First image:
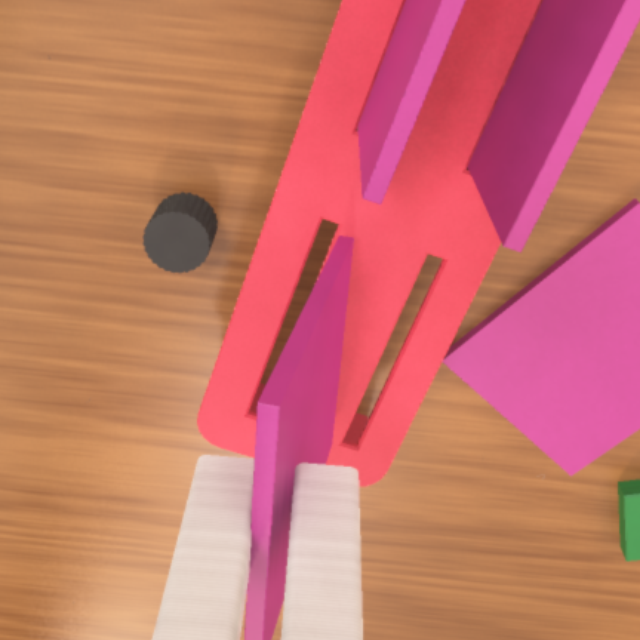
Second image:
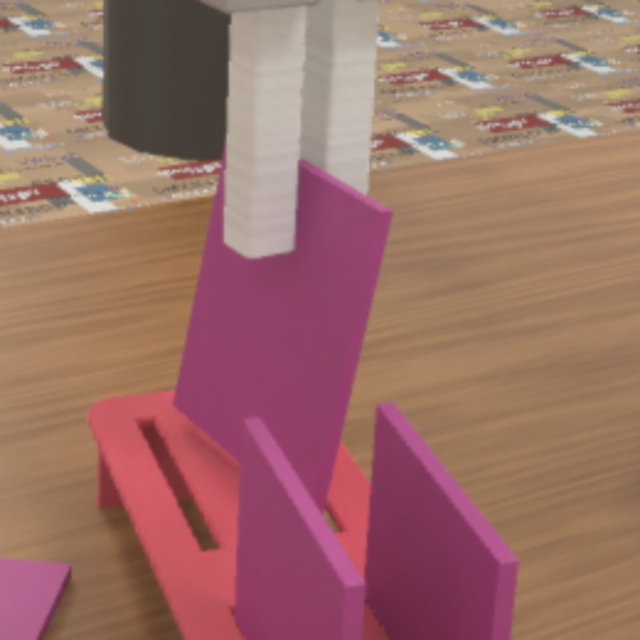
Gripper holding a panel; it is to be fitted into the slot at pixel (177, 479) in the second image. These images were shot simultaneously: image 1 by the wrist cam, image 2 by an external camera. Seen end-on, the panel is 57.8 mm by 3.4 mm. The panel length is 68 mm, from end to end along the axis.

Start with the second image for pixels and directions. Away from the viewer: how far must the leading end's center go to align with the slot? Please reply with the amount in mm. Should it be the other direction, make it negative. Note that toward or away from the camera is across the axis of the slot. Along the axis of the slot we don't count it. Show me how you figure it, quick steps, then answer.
The second image: leading end at (243, 460), slot at (177, 479)
The first image: leading end at (335, 345), slot at (390, 357)
Let g be the gap along the axis, d the offset away from the second image's camera, and s the offset to the right in the second image
s ≈ 14.1 mm
In the second image it looks 4.2 mm out along the axis: 0.87 g + 0.49 d - 0.01 s = 4.2
In the first image it looks -12.8 mm across the axis (right is positive): -0.67 d - 0.74 s = -12.8
Solving: g = 3.0 mm, d = 3.5 mm
Answer: -3.5

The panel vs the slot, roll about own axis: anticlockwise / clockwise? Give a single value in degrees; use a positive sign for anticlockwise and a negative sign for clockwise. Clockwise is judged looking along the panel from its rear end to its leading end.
15

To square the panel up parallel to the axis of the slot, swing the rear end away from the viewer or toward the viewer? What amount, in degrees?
Toward, 5 degrees

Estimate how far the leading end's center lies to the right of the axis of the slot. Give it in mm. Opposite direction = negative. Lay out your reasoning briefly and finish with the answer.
Leading end at (243, 460), slot at (177, 479)
Gap along the axis ≈ 3.0 mm
Pushed straight in, it lands at (242, 472)
Its miss has a component of 65.2 px to the right
Scale that way ≈ 4.64 px/mm
Offset = 65.2 / 4.64 = 14.1 mm
Answer: 14.1
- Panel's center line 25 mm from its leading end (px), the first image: (314, 403)
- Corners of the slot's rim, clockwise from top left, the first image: (428, 254), (444, 260), (356, 448), (341, 444)
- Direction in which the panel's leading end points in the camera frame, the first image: [0.21, -0.38, 0.90]
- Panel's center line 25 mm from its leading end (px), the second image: (266, 354)
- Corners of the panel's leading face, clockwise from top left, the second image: (172, 405), (185, 404), (321, 520), (308, 521)
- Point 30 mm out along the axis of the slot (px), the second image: (180, 353)
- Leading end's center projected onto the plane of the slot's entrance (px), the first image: (335, 338)

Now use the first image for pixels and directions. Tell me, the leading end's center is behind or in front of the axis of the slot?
In front

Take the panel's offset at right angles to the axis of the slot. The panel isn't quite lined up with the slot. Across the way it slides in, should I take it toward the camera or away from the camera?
away

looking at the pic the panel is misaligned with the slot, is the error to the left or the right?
to the left

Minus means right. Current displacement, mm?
13.2 mm
